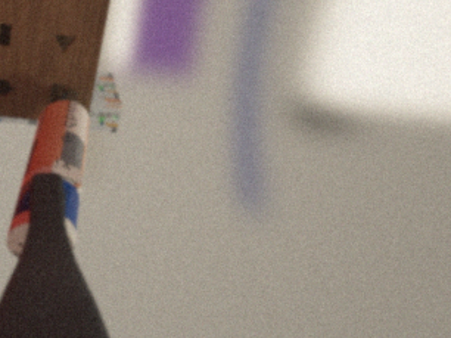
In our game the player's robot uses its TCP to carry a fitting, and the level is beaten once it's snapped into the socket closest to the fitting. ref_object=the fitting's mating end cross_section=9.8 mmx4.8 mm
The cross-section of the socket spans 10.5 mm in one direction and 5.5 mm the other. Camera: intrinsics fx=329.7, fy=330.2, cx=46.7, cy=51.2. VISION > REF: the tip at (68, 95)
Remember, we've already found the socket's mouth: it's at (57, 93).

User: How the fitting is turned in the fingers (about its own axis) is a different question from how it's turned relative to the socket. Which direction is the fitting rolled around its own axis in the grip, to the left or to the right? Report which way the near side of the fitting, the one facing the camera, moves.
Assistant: right
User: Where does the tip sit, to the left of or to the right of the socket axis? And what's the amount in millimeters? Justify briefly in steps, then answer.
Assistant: Tip at (68, 95), socket at (57, 93)
Gap along the axis ≈ 1.4 mm
Pushed straight in, it lands at (68, 94)
Its miss has a component of 10.9 px to the right
Scale that way ≈ 2.07 px/mm
Offset = 10.9 / 2.07 = 5.3 mm
Answer: right, 5.3 mm
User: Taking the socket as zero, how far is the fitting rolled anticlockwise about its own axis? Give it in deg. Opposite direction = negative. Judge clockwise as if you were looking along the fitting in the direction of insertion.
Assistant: -21
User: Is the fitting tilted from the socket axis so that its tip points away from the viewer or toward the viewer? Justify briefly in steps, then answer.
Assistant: Tip at (68, 95)
30 mm back along its center line: (59, 142)
If it were straight, that would be at (72, 135)
The difference has a component of 7.8 px away from the viewer
At about 2.04 px/mm, that's 7.8 / 2.04 = 3.8 mm
Its back end leans asin(3.8 / 30) = 7° that way, so its tip points toward the viewer
Answer: toward
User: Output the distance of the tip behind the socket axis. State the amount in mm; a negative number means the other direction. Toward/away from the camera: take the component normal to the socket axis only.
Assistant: 0.7
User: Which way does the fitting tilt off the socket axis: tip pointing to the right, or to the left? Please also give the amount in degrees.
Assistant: right, 10 deg
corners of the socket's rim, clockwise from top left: (53, 83), (64, 84), (61, 103), (50, 102)
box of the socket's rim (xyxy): [50, 83, 64, 103]
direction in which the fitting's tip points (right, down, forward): [0.18, -0.51, 0.84]
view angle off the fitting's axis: 39 deg
